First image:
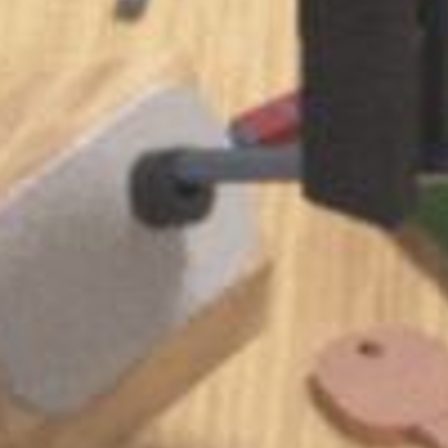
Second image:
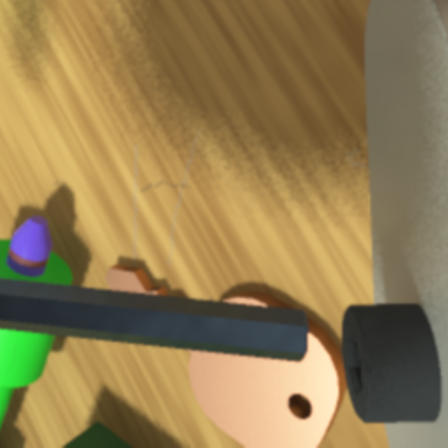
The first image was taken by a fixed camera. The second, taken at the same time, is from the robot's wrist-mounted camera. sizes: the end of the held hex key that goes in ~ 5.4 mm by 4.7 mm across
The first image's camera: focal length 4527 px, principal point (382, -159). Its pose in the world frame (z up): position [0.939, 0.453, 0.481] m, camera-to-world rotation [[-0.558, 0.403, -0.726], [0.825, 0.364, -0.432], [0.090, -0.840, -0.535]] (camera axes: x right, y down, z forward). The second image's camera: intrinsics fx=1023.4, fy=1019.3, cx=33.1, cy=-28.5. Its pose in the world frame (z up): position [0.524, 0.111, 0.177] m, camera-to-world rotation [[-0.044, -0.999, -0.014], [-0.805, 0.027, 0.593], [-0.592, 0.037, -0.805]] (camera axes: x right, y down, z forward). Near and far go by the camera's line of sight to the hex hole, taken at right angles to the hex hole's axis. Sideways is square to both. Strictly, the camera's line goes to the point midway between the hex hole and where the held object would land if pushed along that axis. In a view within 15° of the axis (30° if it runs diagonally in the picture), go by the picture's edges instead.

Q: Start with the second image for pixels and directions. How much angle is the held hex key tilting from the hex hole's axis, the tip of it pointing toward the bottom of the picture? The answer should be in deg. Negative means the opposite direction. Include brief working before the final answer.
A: Tip at (305, 336)
30 mm back along its center line: (25, 306)
If it were straight, that would be at (24, 342)
The difference has a component of 36.0 px toward the top of the picture
At about 9.67 px/mm, that's 36.0 / 9.67 = 3.7 mm
Its back end leans asin(3.7 / 30) = 7° that way, so its tip points toward the bottom of the picture
=> 7
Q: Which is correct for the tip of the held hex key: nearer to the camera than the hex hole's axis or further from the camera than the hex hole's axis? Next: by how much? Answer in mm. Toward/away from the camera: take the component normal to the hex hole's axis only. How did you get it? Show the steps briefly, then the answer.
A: The second image: tip at (305, 336), hex hole at (354, 362)
The first image: tip at (187, 166), hex hole at (190, 185)
Let g be the gap along the axis, d the offset away from the second image's camera, and s the offset downward in the second image
s ≈ -2.8 mm
In the second image it looks 4.7 mm out along the axis: 0.98 g + 0.21 d = 4.7
In the first image it looks -2.9 mm across the axis (down is positive): 0.73 d - 0.69 s = -2.9
Solving: g = 6.2 mm, d = -6.6 mm
=> Nearer, 6.6 mm
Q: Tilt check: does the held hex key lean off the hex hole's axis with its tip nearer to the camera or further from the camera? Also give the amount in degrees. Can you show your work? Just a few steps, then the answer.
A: If it were straight, the held hex key would be seen about 80° from end-on
It's seen about 80° from end-on
Its back end leans 80 - 80 = 0°
=> 0°
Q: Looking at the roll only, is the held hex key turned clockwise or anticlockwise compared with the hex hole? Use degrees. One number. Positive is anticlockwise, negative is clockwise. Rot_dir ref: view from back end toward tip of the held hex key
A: 11
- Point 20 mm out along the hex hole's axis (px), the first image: (286, 171)
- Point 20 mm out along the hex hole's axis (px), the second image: (172, 366)
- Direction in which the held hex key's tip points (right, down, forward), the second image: [0.99, 0.07, -0.11]
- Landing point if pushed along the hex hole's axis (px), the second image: (364, 335)
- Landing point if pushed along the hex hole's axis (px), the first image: (158, 170)
